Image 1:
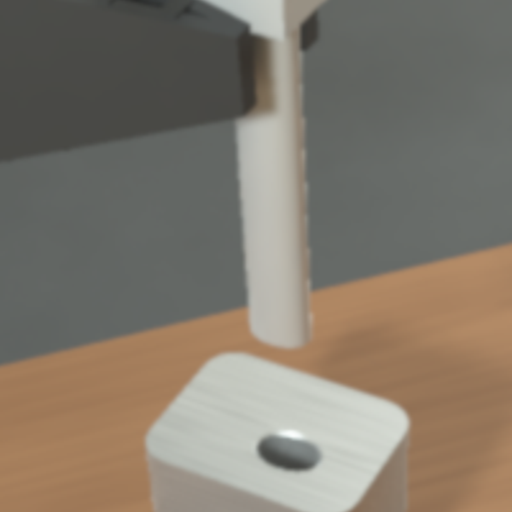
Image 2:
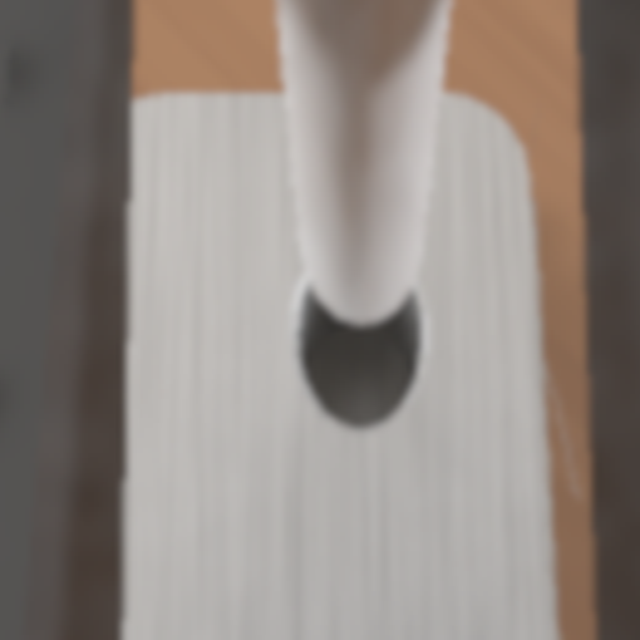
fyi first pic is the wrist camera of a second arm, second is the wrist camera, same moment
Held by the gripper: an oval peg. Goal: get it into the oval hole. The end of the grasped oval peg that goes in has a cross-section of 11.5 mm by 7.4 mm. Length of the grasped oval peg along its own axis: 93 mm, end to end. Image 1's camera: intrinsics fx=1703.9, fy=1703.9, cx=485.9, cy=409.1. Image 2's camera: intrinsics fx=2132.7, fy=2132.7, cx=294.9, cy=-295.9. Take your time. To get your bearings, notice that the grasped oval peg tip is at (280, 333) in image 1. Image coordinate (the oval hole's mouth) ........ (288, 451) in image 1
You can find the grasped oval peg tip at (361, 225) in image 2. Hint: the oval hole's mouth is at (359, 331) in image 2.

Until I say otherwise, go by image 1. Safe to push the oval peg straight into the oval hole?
Yes. It's lined up and straight, so slide it straight in.

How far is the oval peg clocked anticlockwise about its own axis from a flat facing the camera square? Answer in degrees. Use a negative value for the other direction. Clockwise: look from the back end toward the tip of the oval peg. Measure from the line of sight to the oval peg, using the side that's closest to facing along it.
-31
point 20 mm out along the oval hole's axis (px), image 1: (284, 373)
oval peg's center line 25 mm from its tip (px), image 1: (274, 219)
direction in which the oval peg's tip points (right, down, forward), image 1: [-0.04, 0.73, 0.68]
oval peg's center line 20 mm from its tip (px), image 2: (362, 121)
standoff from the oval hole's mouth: 29 mm
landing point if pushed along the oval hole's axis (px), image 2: (360, 337)
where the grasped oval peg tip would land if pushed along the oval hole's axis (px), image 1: (286, 451)
